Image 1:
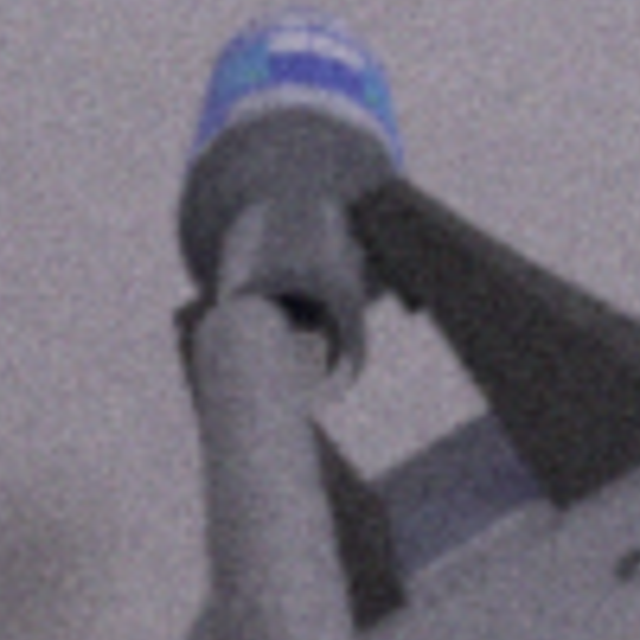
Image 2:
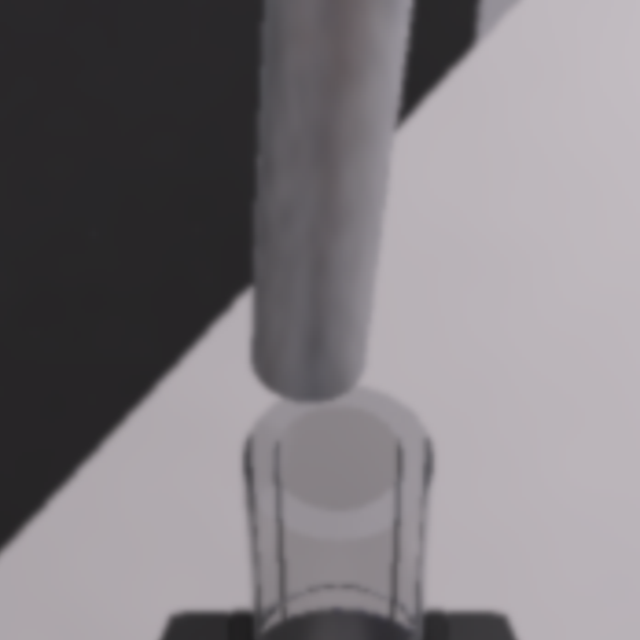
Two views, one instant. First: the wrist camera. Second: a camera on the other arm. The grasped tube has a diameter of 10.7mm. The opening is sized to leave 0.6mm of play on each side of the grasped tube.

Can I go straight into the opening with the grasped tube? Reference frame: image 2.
No. Tilt the grasped tube's back end 4 degrees left and 2 degrees to the far side, pivoting on its tip. Move the grasped tube 2.7 mm right and 4.9 mm to the near side. Then push it straight in.
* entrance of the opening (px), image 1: (290, 343)
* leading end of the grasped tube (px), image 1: (243, 344)
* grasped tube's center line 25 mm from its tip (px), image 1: (255, 435)
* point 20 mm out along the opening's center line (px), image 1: (287, 412)
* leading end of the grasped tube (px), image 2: (308, 357)
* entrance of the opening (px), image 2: (338, 455)
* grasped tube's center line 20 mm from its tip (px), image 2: (322, 188)
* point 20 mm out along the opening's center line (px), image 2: (338, 291)
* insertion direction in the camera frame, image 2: [0.00, 0.85, 0.52]
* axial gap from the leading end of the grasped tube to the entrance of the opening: 7.6 mm
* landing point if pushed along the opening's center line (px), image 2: (309, 414)
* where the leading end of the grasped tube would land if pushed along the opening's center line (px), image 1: (246, 320)
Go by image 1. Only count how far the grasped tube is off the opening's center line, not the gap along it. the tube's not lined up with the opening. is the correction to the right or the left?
to the right
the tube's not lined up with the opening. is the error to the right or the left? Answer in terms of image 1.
to the left
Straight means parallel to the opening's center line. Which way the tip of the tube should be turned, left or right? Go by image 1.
It should be turned to the right.
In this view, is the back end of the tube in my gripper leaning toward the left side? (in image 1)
No
